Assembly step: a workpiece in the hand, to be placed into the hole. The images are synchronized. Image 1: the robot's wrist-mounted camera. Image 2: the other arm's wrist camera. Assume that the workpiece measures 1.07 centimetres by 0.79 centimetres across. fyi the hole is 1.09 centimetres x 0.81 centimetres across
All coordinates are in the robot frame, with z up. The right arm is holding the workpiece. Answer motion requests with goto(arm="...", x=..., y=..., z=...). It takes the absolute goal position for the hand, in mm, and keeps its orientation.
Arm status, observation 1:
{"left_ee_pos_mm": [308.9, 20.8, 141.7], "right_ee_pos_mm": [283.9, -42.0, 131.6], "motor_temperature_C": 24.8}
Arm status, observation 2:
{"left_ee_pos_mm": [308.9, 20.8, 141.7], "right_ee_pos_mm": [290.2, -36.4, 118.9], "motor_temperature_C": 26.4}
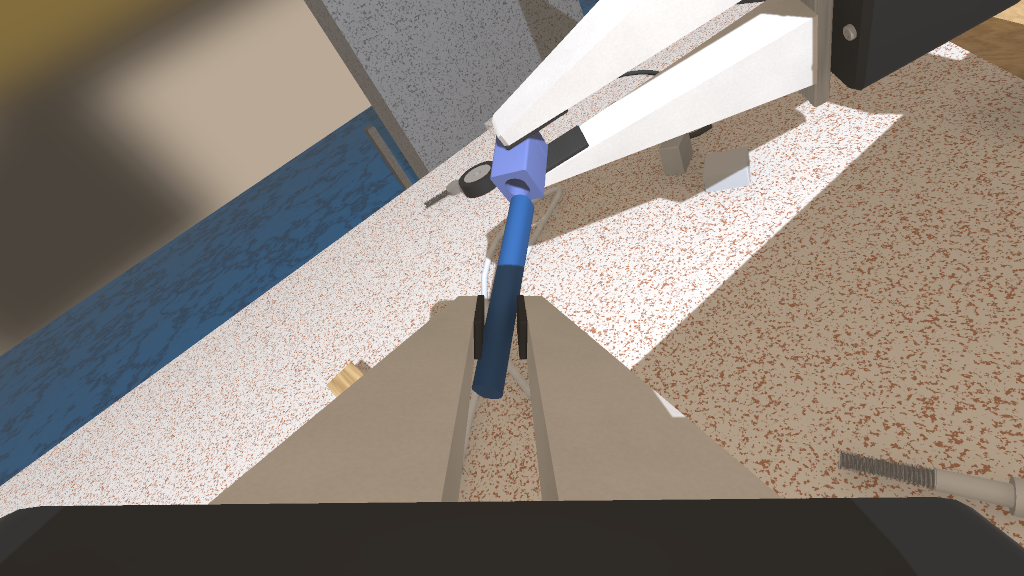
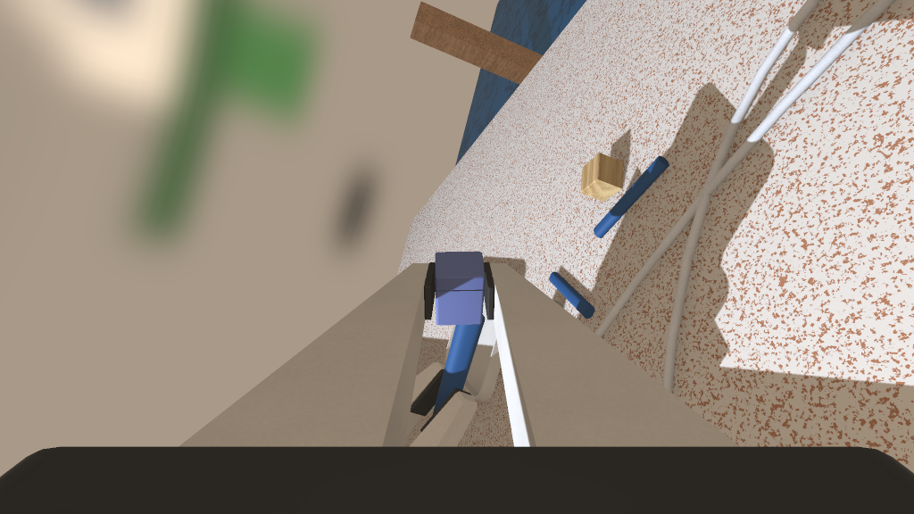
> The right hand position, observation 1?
[283.9, -42.0, 131.6]

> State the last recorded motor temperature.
26.4 C
